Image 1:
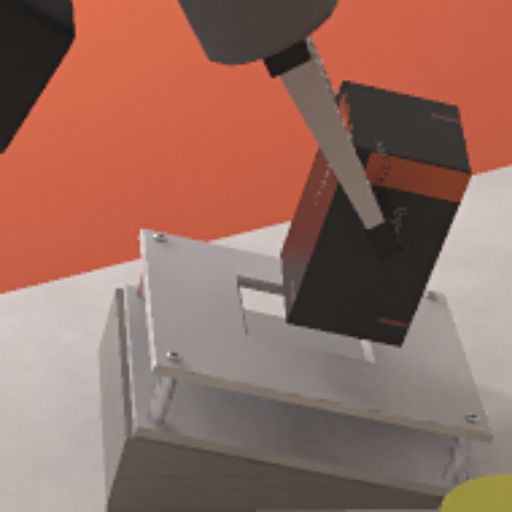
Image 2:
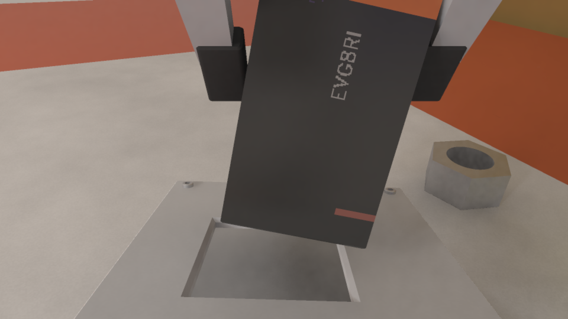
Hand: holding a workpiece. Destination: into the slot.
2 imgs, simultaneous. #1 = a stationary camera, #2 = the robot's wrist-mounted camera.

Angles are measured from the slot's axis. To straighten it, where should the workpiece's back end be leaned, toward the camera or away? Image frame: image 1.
It should be leaned away from the camera.
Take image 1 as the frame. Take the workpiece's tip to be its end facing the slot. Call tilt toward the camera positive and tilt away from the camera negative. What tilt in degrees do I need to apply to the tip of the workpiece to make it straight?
+10°
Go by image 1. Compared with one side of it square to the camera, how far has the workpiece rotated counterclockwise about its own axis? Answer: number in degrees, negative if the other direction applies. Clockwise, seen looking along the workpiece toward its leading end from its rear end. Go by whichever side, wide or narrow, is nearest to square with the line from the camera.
16
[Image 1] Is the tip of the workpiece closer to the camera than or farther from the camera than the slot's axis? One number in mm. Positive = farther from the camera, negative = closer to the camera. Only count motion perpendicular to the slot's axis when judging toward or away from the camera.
-2.6
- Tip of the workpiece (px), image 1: [339, 300]
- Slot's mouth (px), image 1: [304, 318]
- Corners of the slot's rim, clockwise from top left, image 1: [239, 277], [355, 302], [371, 360], [249, 334]
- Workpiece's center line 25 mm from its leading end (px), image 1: [366, 230]
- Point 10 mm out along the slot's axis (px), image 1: [314, 287]
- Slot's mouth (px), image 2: [273, 252]
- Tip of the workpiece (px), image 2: [291, 206]
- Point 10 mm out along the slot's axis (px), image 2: [274, 216]
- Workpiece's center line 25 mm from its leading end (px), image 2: [313, 114]
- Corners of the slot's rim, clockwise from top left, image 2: [215, 218], [333, 222], [354, 298], [187, 293]
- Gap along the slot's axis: 9.7 mm
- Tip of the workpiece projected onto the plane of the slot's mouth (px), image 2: [290, 238]
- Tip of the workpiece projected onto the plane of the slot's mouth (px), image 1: [329, 330]
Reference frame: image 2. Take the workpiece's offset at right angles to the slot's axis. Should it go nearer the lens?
Yes
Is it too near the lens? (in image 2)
No
